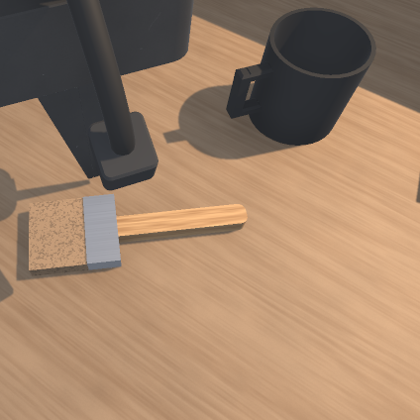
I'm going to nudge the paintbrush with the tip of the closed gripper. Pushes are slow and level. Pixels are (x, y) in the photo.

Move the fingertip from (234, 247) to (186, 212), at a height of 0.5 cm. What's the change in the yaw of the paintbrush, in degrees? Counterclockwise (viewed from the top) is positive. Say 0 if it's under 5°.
12
